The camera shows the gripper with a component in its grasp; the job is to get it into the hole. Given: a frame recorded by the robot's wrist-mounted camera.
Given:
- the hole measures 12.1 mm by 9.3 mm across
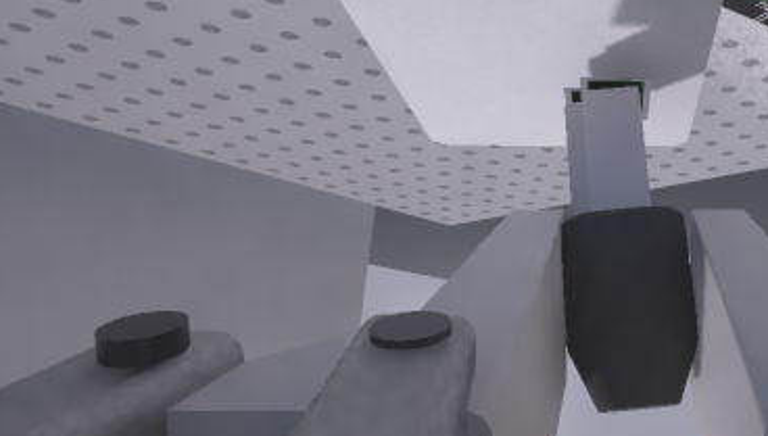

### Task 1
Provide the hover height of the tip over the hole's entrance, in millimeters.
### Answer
4 mm
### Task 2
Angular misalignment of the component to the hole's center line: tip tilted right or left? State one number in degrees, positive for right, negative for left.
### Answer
-5
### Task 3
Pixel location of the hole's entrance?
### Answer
(615, 99)
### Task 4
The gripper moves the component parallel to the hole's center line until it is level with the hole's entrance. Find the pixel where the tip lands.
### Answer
(611, 79)
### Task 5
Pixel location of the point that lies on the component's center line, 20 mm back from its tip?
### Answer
(626, 270)
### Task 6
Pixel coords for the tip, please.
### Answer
(610, 107)
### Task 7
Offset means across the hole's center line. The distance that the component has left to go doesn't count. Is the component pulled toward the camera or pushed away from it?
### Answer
pulled
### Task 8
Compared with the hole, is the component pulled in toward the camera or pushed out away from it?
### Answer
Pulled in
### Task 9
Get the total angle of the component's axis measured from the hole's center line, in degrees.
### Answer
5 degrees
